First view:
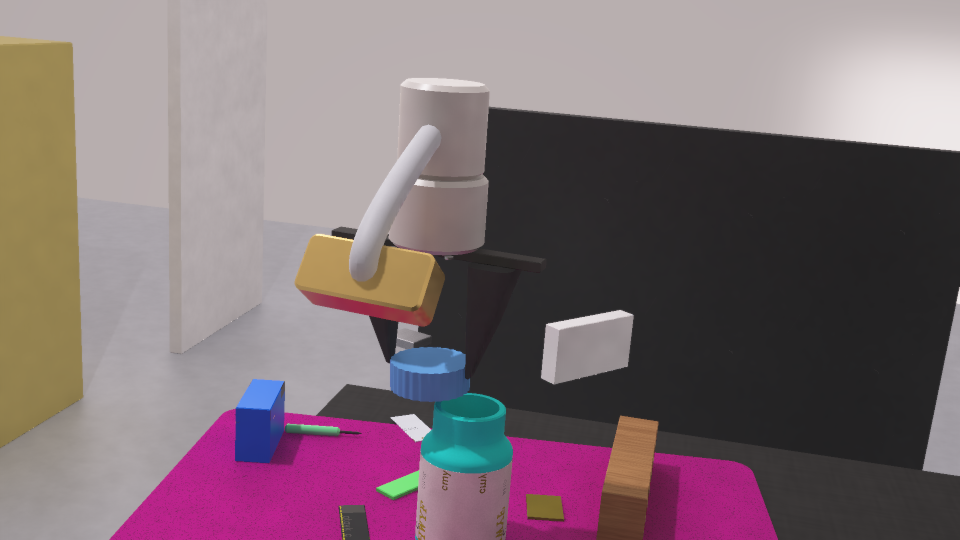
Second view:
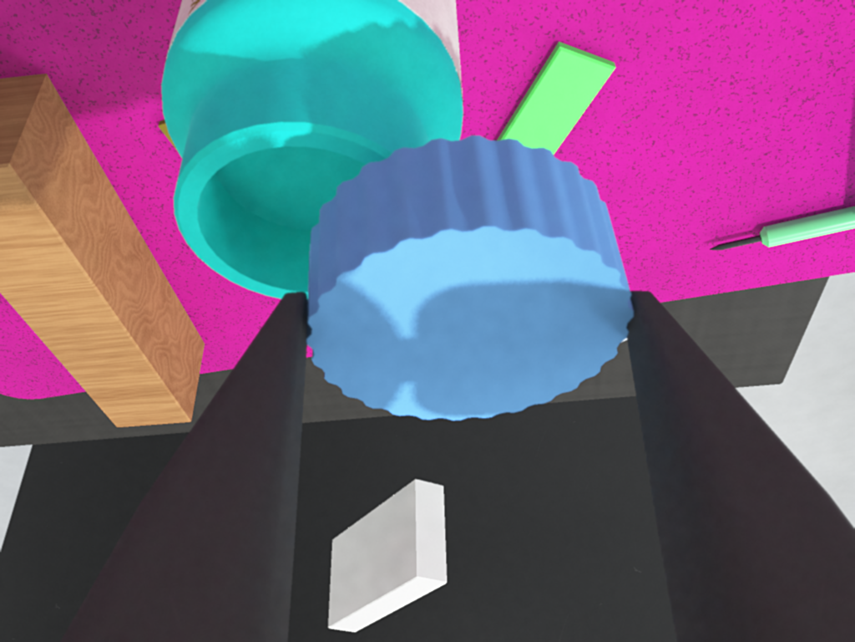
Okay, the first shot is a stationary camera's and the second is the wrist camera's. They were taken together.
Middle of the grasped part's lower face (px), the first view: (430, 386)
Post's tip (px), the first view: (470, 406)
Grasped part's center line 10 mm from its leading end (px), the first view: (430, 371)
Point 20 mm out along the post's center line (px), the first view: (472, 375)
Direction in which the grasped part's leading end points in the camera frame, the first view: [-0.03, 0.97, 0.25]
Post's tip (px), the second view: (305, 226)
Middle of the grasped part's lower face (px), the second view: (459, 252)
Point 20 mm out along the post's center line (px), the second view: (296, 321)
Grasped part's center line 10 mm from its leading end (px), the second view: (465, 300)
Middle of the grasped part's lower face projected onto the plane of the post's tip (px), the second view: (457, 216)
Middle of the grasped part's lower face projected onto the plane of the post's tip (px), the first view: (429, 399)

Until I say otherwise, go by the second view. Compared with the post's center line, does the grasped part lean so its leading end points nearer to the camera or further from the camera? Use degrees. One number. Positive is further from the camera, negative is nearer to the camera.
1

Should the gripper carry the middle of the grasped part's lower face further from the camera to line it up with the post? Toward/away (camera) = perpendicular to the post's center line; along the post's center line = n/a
Yes

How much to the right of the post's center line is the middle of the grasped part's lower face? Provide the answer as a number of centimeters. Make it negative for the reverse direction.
2.58

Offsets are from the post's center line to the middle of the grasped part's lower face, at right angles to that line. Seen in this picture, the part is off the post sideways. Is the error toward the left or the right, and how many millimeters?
Toward the right, 25.8 mm

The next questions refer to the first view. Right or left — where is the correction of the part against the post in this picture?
Right
